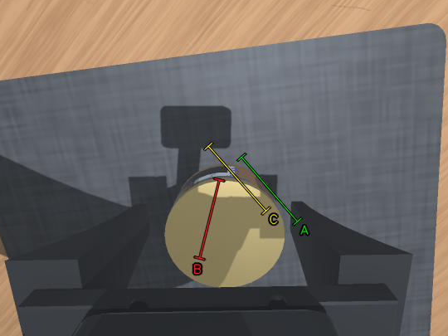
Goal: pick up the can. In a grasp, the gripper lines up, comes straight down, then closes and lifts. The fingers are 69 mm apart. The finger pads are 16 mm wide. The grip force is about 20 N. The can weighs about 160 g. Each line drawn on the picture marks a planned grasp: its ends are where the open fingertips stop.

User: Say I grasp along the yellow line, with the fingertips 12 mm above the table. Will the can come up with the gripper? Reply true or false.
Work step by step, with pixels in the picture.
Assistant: Open fingertips: (208, 146) and (265, 210)
Way in: a finger hits the can at (281, 225).
Answer: false
